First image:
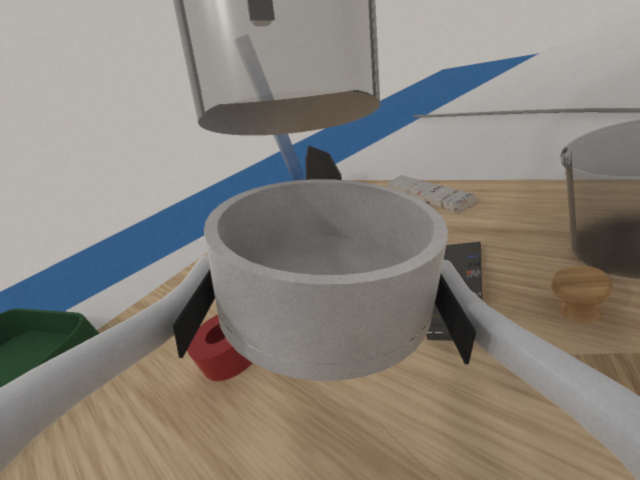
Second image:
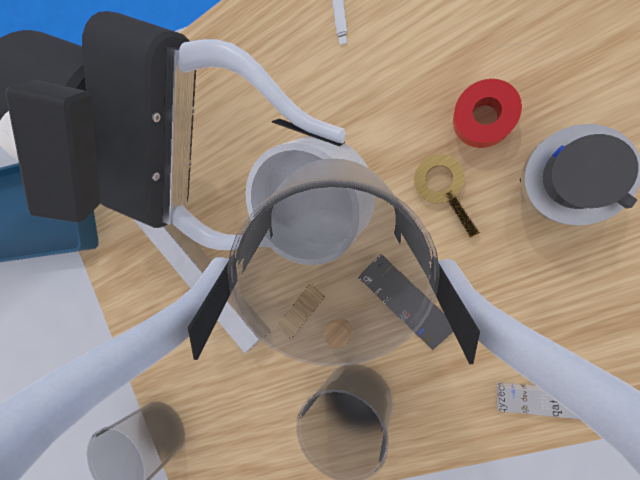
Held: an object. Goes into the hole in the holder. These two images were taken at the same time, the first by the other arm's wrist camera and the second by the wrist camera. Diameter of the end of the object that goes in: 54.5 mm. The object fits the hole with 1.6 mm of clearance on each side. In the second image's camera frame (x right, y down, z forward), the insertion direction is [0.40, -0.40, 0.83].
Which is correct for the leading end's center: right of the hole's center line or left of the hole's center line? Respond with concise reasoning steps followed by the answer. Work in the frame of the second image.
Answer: Leading end at (333, 223), hole at (299, 208)
Gap along the axis ≈ 21.7 mm
Pushed straight in, it lands at (350, 207)
Its miss has a component of 51.4 px right
Scale that way ≈ 1.89 px/mm
Offset = 51.4 / 1.89 = 27.2 mm
Answer: Right

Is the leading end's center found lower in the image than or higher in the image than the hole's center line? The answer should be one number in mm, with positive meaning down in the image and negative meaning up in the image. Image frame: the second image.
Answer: -4.0

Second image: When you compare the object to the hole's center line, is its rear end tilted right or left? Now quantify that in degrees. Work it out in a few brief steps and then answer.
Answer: Leading end at (333, 223)
50 mm back along its center line: (332, 280)
If it were straight, that would be at (272, 278)
The difference has a component of 56.1 px right
At about 3.03 px/mm, that's 56.1 / 3.03 = 18.5 mm
Its rear end leans asin(18.5 / 50) = 22° that way, so its leading end points left
Answer: 22° right
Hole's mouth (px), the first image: (325, 216)
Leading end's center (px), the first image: (290, 117)
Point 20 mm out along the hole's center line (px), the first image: (326, 142)
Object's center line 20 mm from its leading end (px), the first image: (282, 48)
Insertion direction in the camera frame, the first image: [-0.01, 0.87, 0.49]
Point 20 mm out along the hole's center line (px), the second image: (279, 221)
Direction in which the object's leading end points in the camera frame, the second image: [0.03, -0.40, 0.91]
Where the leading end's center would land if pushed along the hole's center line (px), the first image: (293, 185)
